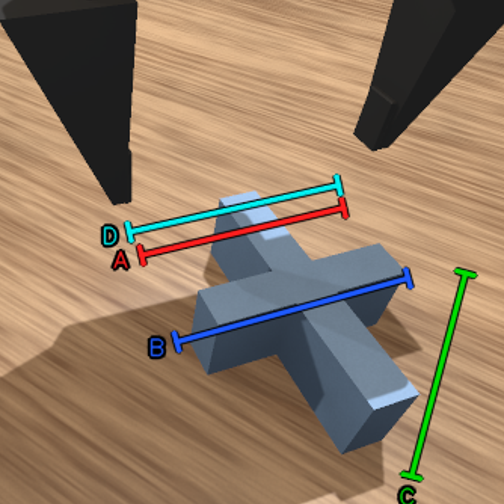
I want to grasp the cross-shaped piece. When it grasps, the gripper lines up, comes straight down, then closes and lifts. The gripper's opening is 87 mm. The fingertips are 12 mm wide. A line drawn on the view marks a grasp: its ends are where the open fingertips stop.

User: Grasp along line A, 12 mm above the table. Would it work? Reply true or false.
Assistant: true
